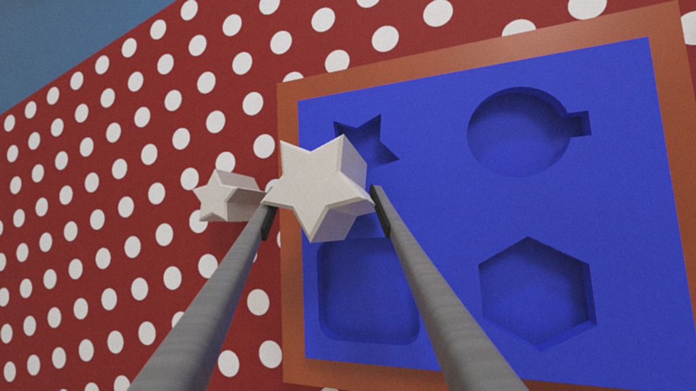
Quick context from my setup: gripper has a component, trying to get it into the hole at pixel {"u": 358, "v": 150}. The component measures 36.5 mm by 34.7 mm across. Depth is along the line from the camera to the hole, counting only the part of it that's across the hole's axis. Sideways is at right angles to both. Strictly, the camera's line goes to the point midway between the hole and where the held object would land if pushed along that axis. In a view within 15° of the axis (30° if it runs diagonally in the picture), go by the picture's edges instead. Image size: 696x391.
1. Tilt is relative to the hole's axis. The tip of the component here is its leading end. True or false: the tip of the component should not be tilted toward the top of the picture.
False
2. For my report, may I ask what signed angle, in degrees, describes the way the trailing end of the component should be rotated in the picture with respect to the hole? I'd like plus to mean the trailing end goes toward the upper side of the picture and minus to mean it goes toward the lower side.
-3.5°
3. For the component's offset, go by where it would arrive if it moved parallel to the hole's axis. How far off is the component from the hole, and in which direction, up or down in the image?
23.3 mm down
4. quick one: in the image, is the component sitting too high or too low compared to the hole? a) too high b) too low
b
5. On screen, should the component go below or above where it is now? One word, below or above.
above
